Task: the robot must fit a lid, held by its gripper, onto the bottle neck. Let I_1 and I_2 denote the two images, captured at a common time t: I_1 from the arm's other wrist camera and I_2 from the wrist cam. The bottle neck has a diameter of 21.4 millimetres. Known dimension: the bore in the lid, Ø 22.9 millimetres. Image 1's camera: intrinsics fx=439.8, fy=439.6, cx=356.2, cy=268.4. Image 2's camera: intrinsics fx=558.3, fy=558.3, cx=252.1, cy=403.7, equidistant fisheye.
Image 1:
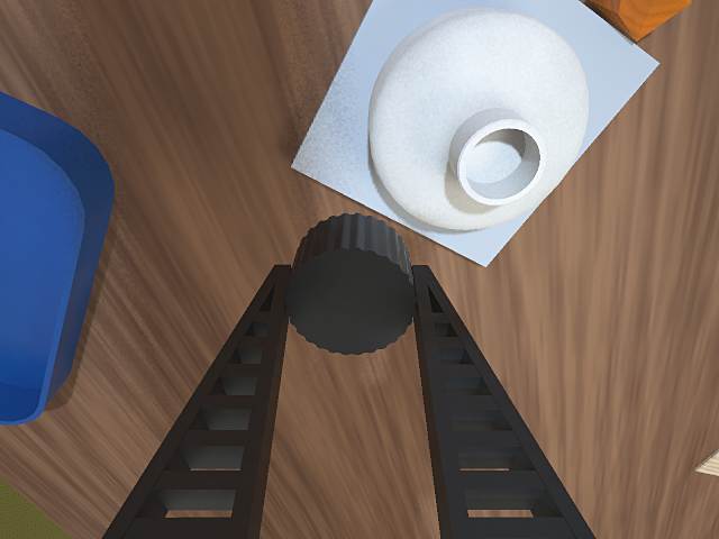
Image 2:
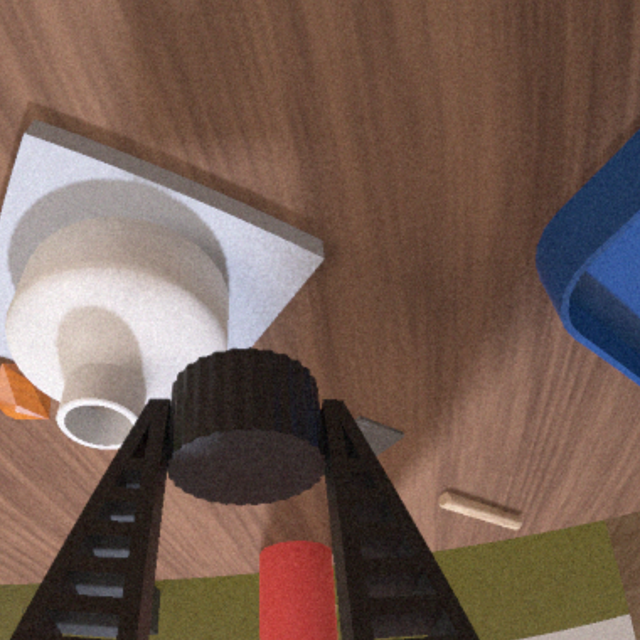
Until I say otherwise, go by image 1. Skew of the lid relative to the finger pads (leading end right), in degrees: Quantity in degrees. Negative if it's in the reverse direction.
2
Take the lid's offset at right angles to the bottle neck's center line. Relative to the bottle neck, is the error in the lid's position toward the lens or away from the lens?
Away from the lens
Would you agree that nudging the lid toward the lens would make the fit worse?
No
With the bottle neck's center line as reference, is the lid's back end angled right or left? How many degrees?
Left, 1°
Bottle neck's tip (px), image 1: (502, 165)
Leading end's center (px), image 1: (352, 265)
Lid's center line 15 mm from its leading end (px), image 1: (350, 300)
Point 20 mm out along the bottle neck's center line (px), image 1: (530, 200)
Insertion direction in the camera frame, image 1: [-0.01, -0.55, 0.84]
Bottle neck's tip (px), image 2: (98, 426)
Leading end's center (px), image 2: (244, 395)
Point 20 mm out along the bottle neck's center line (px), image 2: (86, 499)
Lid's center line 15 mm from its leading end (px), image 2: (246, 462)
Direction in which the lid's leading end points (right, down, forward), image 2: [-0.03, -0.82, 0.58]
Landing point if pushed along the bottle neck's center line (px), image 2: (244, 363)
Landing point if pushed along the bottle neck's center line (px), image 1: (352, 248)
